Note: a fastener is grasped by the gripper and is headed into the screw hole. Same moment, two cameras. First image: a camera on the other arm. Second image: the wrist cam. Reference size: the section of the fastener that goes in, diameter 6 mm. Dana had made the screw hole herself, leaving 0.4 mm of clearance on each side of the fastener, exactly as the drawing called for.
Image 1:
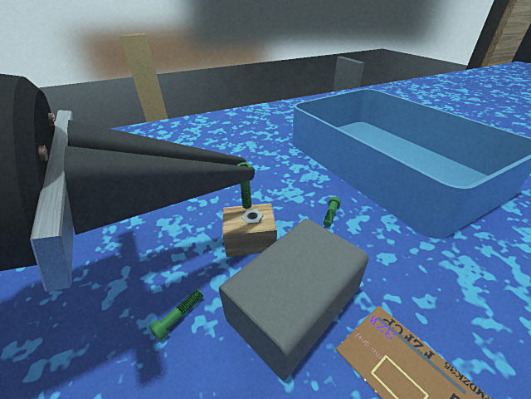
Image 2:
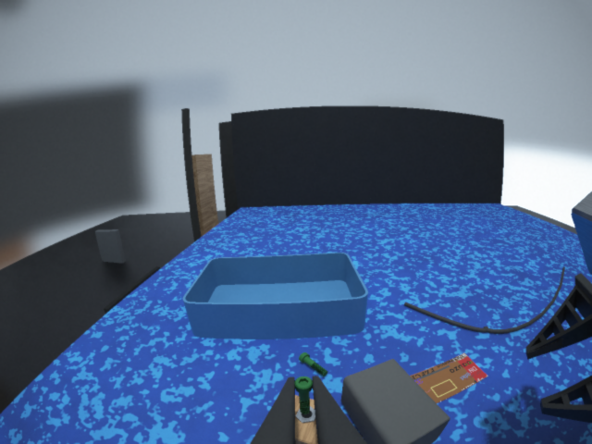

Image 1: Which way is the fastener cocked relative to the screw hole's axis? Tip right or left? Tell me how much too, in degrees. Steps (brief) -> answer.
Tip at (247, 206)
20 mm back along its center line: (244, 179)
If it were straight, that would be at (244, 179)
The difference has a component of 0.0 px left
At about 1.73 px/mm, that's 0.0 / 1.73 = 0.0 mm
Its back end leans asin(0.0 / 20) = 0° that way
So: 0°
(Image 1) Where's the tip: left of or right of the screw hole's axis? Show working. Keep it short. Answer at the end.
Tip at (247, 206), screw hole at (252, 215)
Gap along the axis ≈ 8.5 mm
Pushed straight in, it lands at (247, 216)
Its miss has a component of 4.6 px left
Scale that way ≈ 1.55 px/mm
Offset = 4.6 / 1.55 = 3.0 mm
So: left
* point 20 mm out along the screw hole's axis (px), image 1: (250, 190)
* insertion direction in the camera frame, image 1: [0.02, 0.79, 0.62]
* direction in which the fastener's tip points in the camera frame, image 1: [0.02, 0.79, 0.62]
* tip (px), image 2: (304, 410)
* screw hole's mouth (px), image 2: (306, 413)
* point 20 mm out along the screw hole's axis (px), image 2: (306, 396)
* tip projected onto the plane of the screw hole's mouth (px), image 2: (305, 417)
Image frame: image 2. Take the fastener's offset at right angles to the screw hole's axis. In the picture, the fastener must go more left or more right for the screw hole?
More right
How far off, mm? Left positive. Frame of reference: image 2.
1.0 mm
